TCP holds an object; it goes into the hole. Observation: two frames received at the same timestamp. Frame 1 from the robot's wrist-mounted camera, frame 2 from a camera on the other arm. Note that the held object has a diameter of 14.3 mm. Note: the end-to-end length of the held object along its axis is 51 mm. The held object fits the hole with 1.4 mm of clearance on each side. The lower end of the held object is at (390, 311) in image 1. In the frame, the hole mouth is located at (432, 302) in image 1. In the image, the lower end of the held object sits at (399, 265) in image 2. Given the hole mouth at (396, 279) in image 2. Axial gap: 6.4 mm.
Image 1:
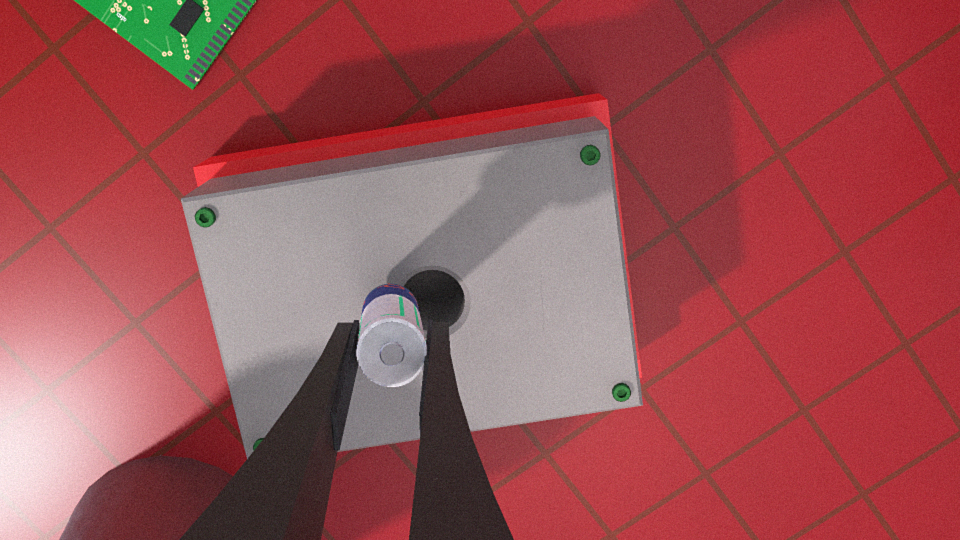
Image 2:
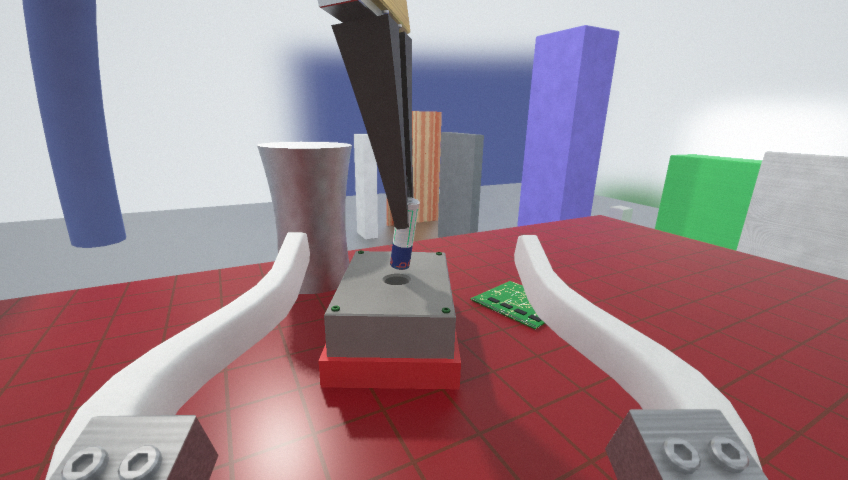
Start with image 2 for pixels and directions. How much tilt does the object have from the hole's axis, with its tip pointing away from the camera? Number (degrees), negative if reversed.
7
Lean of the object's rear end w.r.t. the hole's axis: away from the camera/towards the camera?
Towards
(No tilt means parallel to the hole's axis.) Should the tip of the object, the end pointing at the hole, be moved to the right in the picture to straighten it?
Yes
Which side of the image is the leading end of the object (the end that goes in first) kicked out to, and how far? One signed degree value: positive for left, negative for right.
7°
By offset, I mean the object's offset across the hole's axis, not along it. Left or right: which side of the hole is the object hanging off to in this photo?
right
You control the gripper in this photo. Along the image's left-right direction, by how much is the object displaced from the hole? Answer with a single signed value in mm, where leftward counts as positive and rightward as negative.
-2.1 mm
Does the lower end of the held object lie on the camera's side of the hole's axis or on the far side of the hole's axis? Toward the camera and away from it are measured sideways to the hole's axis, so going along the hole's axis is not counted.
Far side
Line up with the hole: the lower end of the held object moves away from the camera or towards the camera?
Towards
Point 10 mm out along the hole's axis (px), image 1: (430, 314)
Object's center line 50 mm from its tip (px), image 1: (392, 353)
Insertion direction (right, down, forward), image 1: [-0.01, -0.27, 0.96]
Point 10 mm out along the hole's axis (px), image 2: (396, 265)
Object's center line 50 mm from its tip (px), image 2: (409, 200)
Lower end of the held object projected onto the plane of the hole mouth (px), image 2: (399, 273)
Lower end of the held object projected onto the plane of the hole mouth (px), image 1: (392, 303)
